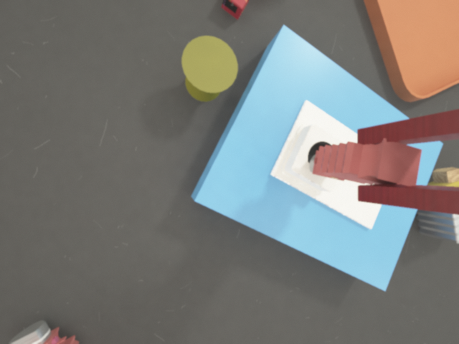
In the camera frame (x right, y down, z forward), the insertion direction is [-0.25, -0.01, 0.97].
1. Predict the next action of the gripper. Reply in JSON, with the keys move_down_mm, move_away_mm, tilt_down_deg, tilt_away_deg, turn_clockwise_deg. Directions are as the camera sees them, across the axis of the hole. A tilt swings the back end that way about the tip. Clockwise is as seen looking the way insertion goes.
{"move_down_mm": -5.6, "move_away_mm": 3.1, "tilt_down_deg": 0, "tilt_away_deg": 0, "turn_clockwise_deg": 16}
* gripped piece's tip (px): x=321, y=166
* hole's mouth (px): x=322, y=158
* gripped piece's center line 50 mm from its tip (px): x=388, y=164
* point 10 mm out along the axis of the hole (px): x=332, y=157
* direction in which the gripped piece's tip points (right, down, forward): [-0.25, -0.01, 0.97]
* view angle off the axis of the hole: 37°
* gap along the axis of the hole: 2 mm
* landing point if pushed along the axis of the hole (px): x=319, y=166
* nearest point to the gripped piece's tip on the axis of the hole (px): x=324, y=158
